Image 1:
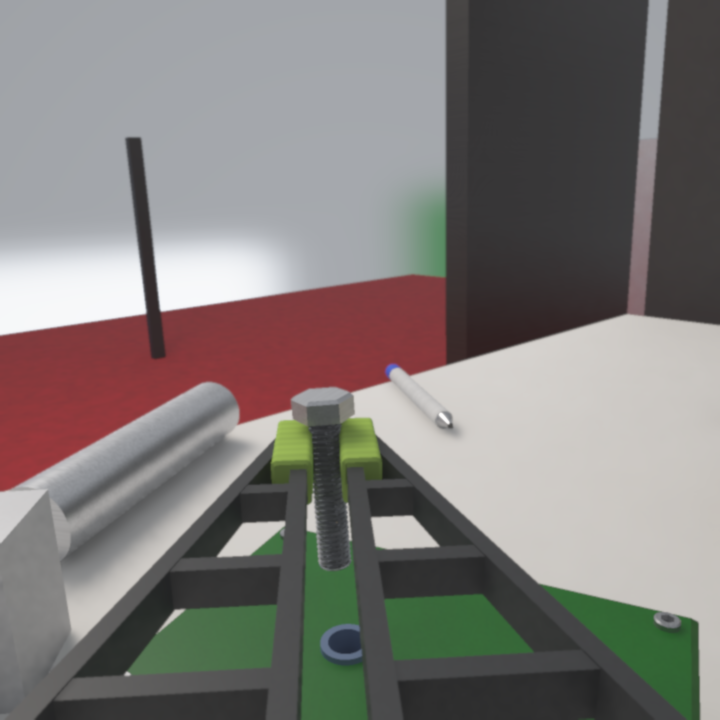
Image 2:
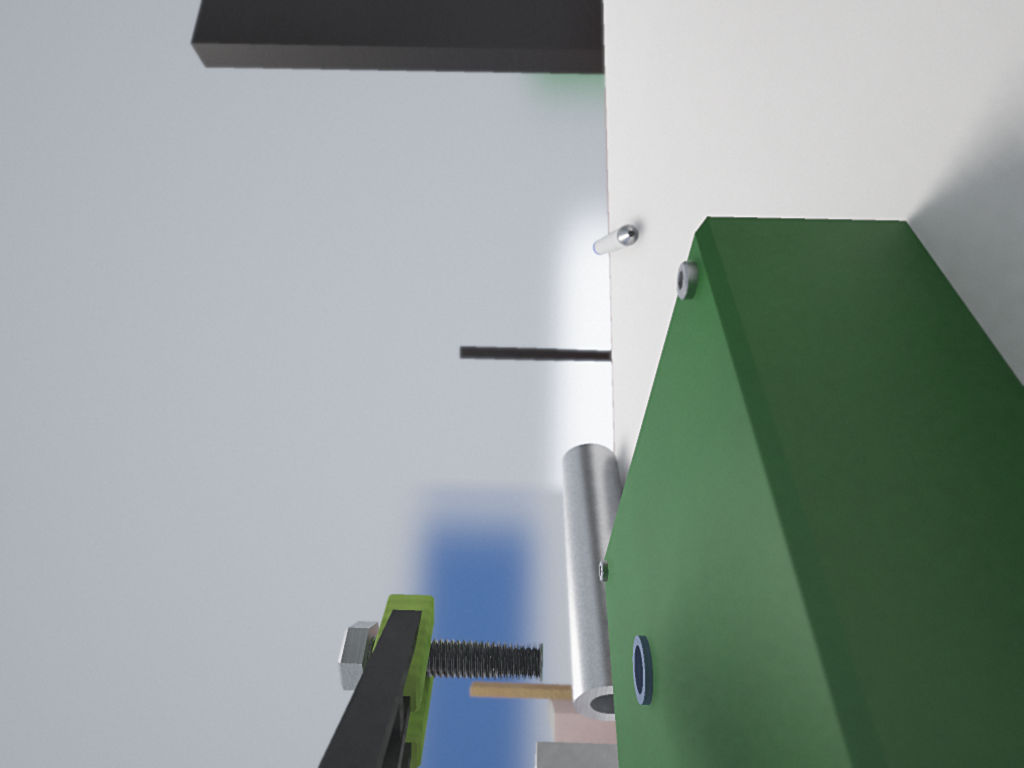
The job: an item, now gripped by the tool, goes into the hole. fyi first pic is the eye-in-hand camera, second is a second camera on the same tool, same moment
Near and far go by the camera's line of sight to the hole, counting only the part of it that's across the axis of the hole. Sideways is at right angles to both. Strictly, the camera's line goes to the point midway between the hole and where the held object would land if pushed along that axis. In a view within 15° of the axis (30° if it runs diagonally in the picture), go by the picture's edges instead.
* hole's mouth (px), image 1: (346, 641)
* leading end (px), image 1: (335, 563)
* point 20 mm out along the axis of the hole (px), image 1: (342, 543)
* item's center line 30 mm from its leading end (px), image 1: (322, 405)
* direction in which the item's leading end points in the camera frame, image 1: [0.06, 0.97, 0.21]
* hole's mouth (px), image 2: (638, 669)
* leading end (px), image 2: (542, 662)
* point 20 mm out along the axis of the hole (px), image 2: (510, 665)
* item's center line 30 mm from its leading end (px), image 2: (359, 654)
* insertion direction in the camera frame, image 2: [1.00, 0.03, -0.02]
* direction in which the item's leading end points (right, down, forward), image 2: [1.00, 0.01, -0.06]
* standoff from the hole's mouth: 14.8 mm
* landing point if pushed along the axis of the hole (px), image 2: (635, 665)
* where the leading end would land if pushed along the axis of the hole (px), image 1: (338, 633)
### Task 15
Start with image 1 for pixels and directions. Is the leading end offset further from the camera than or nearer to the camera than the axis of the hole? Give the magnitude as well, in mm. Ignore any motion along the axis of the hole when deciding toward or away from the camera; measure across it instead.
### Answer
further, 2.2 mm
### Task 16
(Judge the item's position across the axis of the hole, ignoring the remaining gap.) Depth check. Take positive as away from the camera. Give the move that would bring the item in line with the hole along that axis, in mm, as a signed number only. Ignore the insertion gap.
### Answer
-2.2
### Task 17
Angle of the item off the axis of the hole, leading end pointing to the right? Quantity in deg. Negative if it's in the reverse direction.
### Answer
1
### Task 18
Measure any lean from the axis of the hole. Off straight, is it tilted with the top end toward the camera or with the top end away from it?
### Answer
Top away
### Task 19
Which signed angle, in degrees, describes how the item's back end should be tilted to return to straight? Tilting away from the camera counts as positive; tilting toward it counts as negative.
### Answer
-2°
